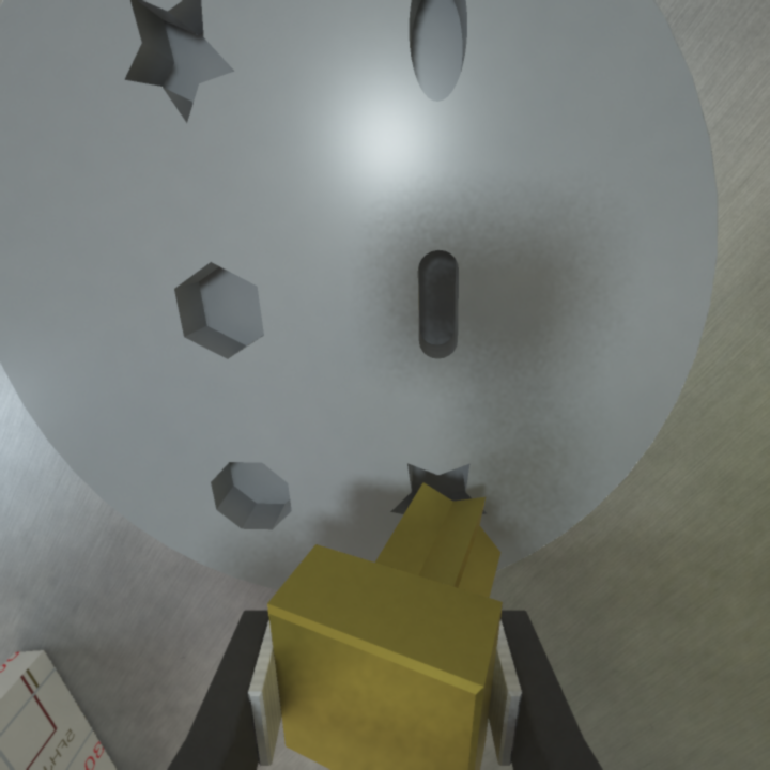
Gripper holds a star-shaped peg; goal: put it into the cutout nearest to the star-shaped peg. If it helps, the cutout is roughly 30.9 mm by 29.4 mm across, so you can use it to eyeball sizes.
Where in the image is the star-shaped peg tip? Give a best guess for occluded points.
(452, 523)

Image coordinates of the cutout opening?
(438, 499)

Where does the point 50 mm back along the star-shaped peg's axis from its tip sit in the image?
(389, 667)

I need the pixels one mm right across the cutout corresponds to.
3.2

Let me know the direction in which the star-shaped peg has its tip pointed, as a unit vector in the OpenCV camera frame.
[0.39, -0.33, 0.86]

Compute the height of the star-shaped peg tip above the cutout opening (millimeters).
7.6 mm

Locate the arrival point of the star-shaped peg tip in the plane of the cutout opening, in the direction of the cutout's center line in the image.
(451, 508)

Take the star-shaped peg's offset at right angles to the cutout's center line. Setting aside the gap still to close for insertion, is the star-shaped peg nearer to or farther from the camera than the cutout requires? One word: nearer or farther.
farther

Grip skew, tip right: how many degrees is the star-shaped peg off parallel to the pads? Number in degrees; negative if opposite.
23

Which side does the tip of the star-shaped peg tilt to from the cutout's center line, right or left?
Right

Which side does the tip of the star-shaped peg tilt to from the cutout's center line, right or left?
Right

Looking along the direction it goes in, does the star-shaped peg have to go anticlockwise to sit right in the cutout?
Yes

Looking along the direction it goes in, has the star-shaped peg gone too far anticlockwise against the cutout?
No
